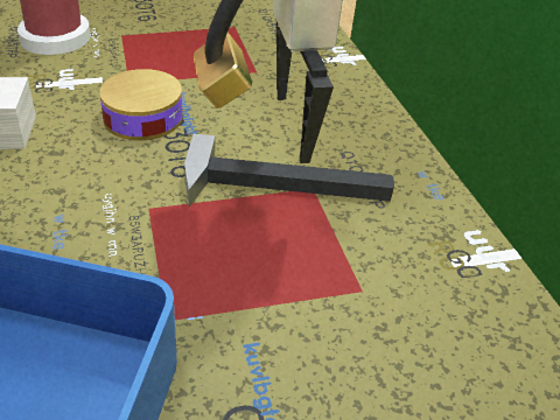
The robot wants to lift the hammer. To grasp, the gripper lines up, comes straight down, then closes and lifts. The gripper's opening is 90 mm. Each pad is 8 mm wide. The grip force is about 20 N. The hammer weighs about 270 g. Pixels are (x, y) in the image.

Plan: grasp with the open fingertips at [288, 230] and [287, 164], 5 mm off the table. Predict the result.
It swings in the fingers, since they grip too far from its center of mass.
